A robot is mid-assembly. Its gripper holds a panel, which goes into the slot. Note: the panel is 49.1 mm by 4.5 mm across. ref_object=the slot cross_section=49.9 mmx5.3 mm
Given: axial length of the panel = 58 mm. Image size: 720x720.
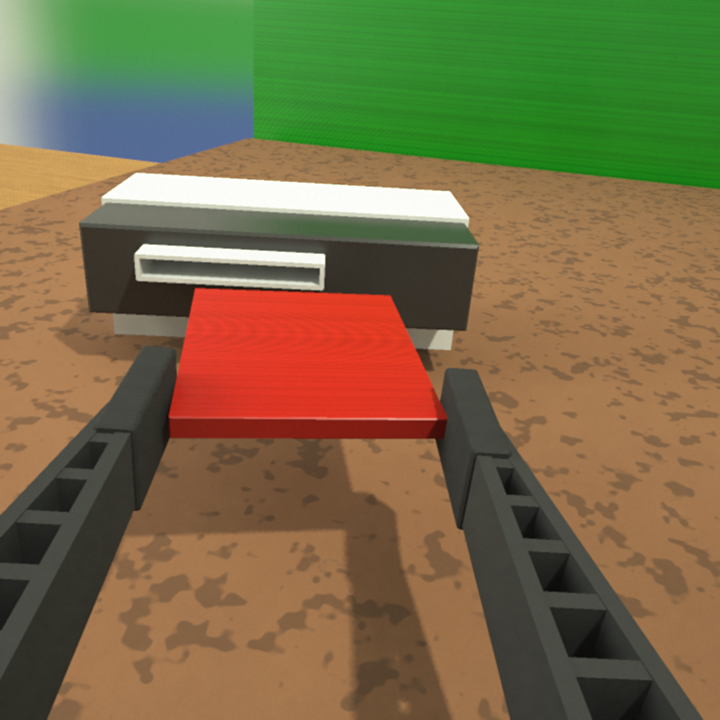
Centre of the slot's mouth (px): (230, 272)
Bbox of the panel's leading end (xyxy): [195, 288, 390, 311]
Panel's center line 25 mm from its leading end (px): (300, 344)
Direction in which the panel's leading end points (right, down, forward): [-0.13, -0.46, 0.88]
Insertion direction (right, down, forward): [-0.02, -0.43, 0.90]
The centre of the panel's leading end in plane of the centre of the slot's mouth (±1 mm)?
No
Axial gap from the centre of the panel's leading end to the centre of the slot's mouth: 19 mm
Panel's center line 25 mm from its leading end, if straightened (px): (288, 341)
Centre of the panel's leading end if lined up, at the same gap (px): (219, 297)
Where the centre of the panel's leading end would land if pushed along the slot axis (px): (298, 274)
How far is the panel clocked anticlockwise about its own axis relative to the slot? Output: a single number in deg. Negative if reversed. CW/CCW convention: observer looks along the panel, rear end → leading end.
-2
